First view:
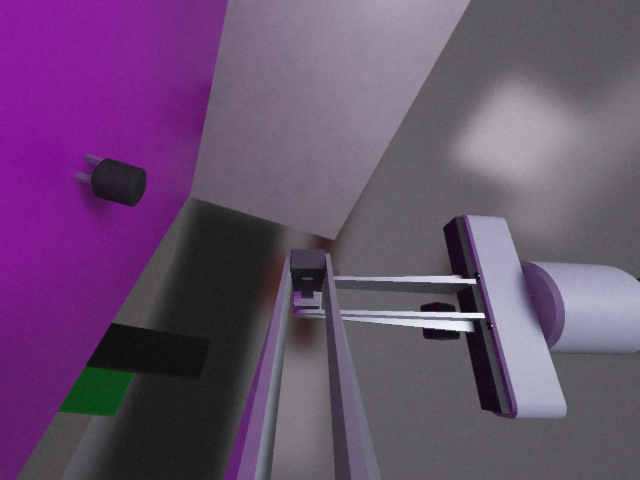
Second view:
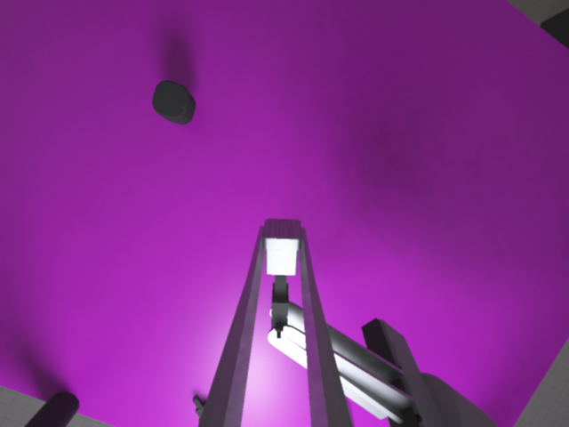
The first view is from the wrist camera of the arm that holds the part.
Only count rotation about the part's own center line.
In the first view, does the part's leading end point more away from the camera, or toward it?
Away
